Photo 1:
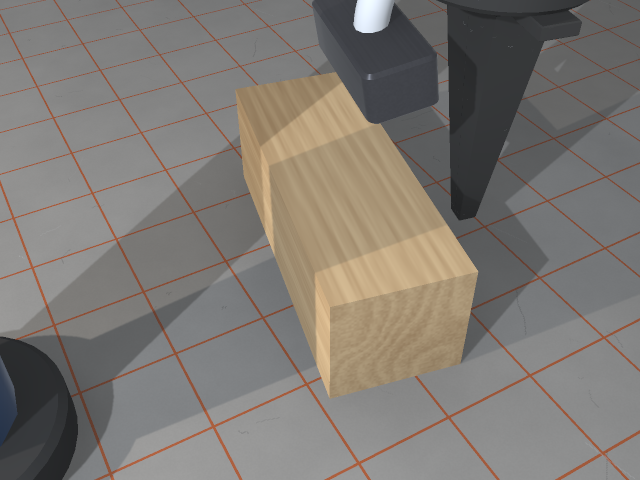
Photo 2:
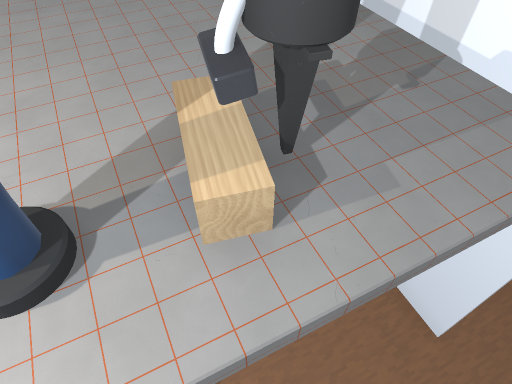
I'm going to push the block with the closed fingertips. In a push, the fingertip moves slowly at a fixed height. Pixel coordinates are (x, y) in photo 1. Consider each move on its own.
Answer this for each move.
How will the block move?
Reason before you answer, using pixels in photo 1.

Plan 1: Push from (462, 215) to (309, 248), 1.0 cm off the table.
Center of mass: (338, 215)
The line of the push goes through the center of mass.
That leaves almost no lever to turn it.
Answer: It slides along with almost no turn.

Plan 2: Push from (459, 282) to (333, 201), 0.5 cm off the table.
Center of mass: (338, 215)
Looking along the push, its line passes 2.5 cm right of the center of mass.
Pushing on the right turns it counterclockwise.
Answer: It slides, and turns counterclockwise by about 10° (seen from above).

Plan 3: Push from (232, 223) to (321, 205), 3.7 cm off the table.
Center of mass: (338, 215)
The line of the push goes through the center of mass.
That leaves almost no lever to turn it.
Answer: It slides along with almost no turn.

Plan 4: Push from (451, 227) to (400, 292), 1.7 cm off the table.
Center of mass: (338, 215)
Looking along the push, its line passes 4.4 cm left of the center of mass.
Pushing on the left turns it clockwise.
Answer: It slides, and turns clockwise by about 15° (seen from above).

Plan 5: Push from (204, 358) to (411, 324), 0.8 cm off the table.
Center of mass: (338, 215)
Looking along the push, its line passes 5.6 cm right of the center of mass.
Pushing on the right turns it counterclockwise.
Answer: It slides, and turns counterclockwise by about 30° (seen from above).

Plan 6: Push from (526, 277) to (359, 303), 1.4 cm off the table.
Center of mass: (338, 215)
Looking along the push, its line passes 4.5 cm left of the center of mass.
Pushing on the left turns it clockwise.
Answer: It slides, and turns clockwise by about 25° (seen from above).
